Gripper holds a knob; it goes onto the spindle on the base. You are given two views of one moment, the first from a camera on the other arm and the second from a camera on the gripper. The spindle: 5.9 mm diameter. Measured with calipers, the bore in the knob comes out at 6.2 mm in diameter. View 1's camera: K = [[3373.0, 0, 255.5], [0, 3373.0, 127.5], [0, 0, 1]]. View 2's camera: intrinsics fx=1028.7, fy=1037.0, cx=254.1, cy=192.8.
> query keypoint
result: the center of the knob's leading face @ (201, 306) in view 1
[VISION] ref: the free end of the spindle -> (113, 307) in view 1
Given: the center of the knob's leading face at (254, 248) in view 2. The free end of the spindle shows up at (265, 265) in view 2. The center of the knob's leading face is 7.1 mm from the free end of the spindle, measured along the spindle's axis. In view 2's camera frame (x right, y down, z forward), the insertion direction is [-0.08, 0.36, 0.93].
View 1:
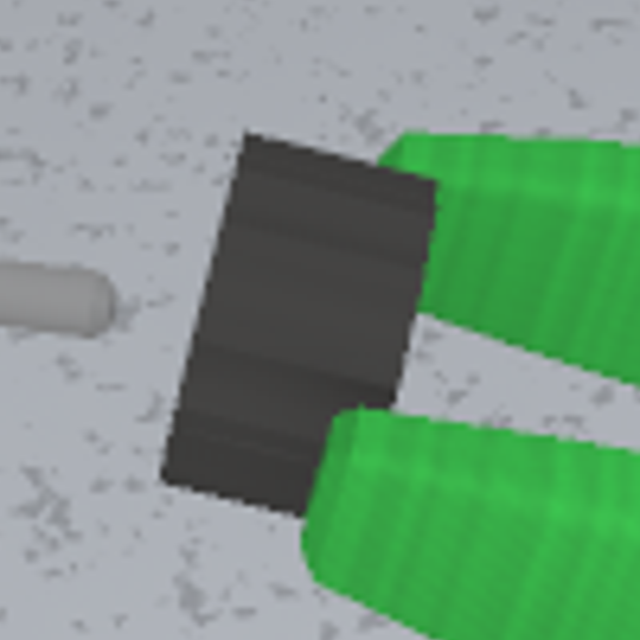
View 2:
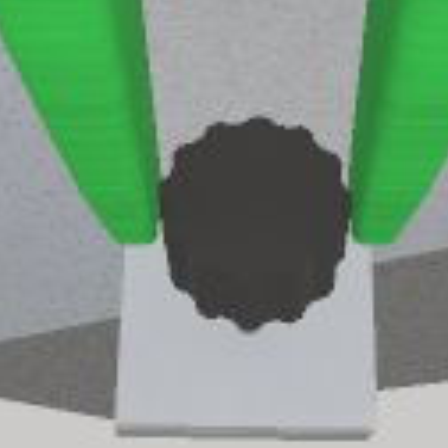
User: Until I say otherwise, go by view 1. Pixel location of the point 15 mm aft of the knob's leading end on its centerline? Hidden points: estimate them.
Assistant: (370, 348)
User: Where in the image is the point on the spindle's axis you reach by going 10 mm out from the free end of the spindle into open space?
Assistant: (227, 321)
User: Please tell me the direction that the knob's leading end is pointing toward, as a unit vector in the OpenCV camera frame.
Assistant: [-0.97, -0.24, -0.01]
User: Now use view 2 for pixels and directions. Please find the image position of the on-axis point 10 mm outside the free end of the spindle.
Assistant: (270, 247)
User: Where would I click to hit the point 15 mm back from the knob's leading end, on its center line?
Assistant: (254, 200)
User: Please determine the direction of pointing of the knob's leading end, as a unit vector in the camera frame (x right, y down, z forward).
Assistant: [0.00, 0.55, 0.83]
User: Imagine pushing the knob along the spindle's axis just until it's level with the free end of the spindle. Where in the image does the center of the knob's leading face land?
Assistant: (251, 261)
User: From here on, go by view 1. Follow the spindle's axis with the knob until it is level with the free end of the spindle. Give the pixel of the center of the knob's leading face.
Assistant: (120, 296)
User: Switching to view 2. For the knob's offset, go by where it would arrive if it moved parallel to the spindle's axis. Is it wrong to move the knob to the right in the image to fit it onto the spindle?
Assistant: No
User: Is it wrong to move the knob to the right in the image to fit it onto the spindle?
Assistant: No
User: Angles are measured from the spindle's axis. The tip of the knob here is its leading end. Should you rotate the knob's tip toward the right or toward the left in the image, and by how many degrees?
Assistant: Toward the left, 7°
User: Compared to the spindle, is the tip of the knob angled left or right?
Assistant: Right.
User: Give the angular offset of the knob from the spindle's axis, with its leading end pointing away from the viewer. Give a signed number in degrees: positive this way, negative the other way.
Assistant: -11
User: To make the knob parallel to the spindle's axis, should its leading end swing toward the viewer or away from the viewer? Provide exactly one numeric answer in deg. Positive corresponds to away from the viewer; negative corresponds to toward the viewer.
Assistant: 11
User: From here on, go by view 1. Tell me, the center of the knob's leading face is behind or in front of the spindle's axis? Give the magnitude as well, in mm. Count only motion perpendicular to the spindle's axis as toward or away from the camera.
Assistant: Behind, 2.4 mm
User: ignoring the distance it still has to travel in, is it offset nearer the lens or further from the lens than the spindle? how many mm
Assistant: further from the lens, 2.4 mm
